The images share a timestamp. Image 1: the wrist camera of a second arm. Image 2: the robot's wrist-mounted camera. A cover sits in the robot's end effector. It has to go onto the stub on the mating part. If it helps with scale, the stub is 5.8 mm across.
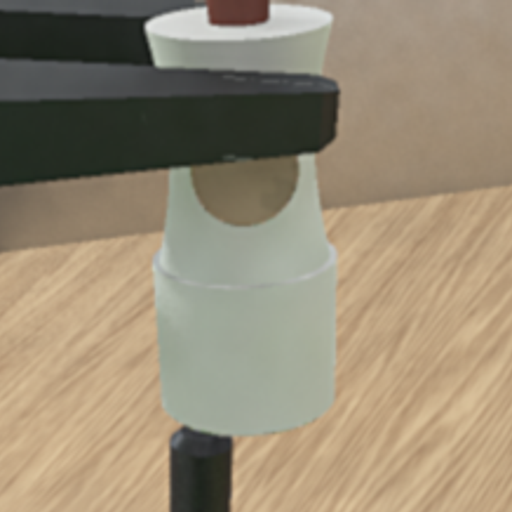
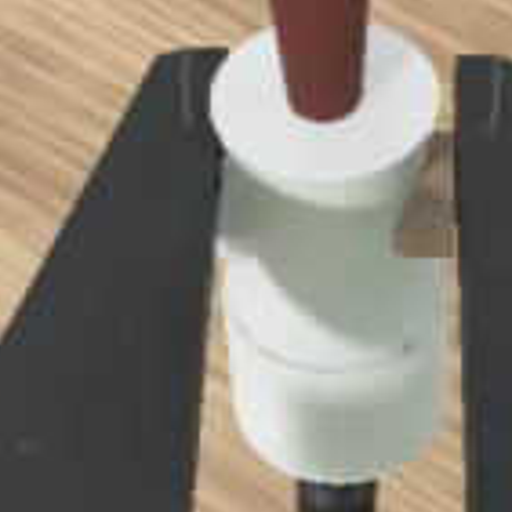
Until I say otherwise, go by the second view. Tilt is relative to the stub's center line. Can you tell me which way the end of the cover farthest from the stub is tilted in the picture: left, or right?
Left
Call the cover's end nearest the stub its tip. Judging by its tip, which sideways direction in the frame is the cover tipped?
Right
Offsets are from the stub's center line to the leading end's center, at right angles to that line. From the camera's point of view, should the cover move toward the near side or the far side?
Toward the near side.
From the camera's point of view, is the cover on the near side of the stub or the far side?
The far side.
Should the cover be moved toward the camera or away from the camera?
toward the camera
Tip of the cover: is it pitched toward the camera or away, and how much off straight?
Away, 3°
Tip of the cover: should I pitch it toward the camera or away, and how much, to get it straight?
Toward, 3°
